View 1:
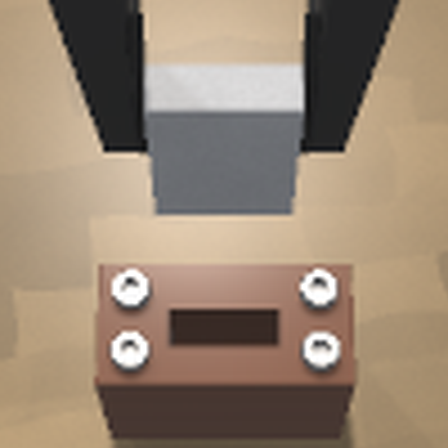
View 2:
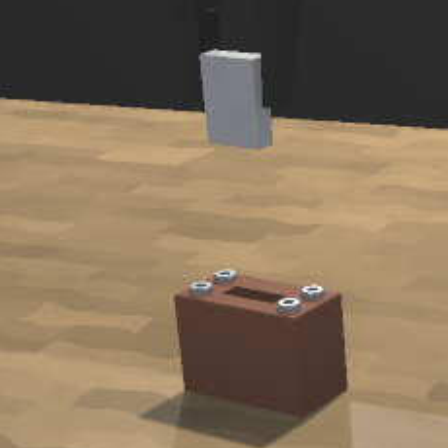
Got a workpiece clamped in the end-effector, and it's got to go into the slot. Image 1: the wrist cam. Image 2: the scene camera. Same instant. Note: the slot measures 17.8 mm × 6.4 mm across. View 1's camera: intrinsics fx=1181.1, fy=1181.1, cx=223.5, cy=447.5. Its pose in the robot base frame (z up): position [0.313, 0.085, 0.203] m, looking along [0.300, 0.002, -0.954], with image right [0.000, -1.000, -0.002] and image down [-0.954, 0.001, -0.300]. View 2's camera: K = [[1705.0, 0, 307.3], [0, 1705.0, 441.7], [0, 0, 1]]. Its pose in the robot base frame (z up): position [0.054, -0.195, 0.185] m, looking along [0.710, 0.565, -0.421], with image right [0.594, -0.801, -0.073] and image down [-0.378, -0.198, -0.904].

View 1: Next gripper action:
It's lined up and straight, so push it straight in.
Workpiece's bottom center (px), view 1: (223, 196)
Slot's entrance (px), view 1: (224, 327)
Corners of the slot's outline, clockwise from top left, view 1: (169, 309), (279, 309), (280, 346), (168, 346)
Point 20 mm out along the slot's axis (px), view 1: (224, 272)
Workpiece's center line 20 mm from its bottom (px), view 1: (223, 104)
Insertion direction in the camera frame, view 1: [0.00, 0.30, 0.95]
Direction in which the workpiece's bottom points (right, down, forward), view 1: [0.00, 0.30, 0.95]
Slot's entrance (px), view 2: (254, 294)
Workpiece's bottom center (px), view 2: (240, 143)
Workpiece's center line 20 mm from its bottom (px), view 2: (233, 67)
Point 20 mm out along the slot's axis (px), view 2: (247, 223)
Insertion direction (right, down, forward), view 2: [0.07, 0.90, 0.42]
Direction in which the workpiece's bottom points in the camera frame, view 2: [0.07, 0.90, 0.42]
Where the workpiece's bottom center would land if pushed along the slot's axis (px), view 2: (254, 294)
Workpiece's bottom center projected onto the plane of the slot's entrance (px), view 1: (224, 327)
